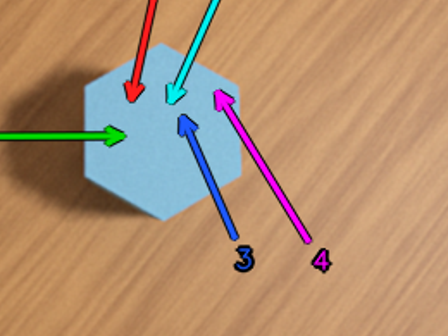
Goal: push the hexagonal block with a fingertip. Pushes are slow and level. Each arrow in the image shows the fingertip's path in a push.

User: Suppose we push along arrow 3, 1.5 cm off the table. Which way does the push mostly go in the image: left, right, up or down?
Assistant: up

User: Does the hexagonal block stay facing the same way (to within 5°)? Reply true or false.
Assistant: false
